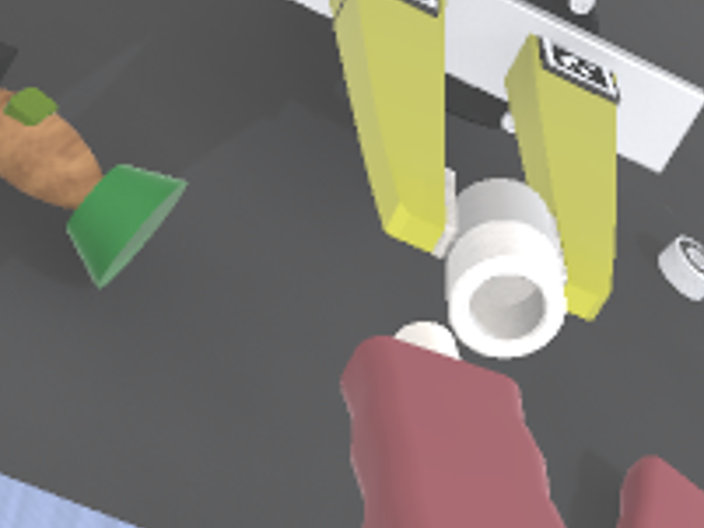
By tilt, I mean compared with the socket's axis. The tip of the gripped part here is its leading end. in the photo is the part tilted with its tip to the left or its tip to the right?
left
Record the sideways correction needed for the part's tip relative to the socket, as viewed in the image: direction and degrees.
Right, 8°
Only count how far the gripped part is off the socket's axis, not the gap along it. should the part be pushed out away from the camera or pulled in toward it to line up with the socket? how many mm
pulled in toward the camera, 3.3 mm
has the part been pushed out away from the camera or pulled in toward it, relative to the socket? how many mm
pushed out away from the camera, 3.3 mm
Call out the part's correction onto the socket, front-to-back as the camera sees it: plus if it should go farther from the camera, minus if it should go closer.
-3.3 mm
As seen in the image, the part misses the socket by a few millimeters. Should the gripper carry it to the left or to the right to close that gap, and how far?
To the right, 11.1 mm
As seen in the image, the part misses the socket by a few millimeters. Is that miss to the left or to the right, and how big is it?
To the left, 11.1 mm
